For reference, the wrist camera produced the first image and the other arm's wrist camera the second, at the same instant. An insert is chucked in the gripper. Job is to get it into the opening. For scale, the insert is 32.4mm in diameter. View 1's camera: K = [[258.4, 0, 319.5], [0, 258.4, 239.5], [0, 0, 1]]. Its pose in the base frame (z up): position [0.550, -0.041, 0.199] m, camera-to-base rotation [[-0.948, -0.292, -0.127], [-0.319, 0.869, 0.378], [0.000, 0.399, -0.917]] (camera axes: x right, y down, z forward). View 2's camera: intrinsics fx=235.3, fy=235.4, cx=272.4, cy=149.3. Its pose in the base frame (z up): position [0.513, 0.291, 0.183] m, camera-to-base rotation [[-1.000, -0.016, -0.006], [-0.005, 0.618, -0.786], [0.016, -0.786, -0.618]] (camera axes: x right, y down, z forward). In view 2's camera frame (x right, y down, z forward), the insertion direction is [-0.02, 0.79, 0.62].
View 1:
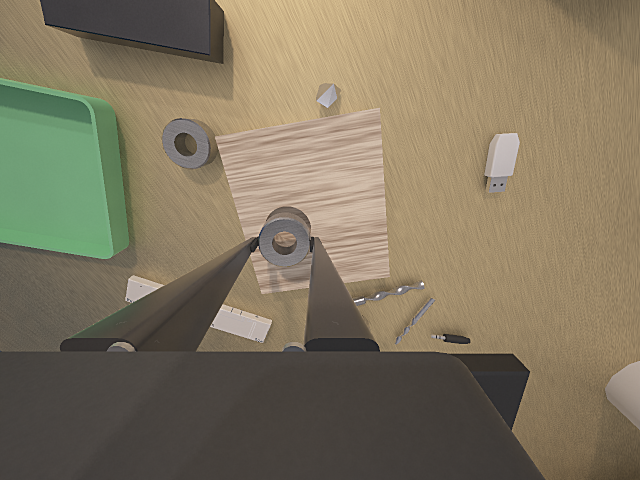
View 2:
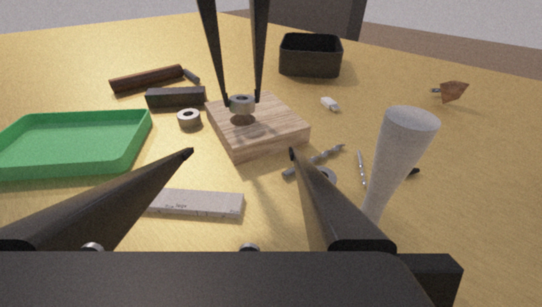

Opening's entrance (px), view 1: (288, 228)
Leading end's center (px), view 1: (285, 236)
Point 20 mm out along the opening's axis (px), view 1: (284, 239)
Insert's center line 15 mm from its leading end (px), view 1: (284, 243)
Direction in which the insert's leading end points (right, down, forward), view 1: [-0.08, -0.31, 0.95]
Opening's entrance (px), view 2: (242, 119)
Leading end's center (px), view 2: (242, 109)
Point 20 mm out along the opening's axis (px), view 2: (241, 105)
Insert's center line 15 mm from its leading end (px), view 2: (242, 98)
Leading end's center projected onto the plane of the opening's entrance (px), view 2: (242, 119)
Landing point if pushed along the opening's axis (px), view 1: (288, 228)

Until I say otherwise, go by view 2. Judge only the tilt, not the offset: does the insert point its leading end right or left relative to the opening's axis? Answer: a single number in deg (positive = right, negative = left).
-3.7

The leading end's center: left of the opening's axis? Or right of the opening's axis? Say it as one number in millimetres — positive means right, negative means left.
0.0

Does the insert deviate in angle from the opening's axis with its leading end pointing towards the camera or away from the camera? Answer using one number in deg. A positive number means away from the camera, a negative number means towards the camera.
-6.5

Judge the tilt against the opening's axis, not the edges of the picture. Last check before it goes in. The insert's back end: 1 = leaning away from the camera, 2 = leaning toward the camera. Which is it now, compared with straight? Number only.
1
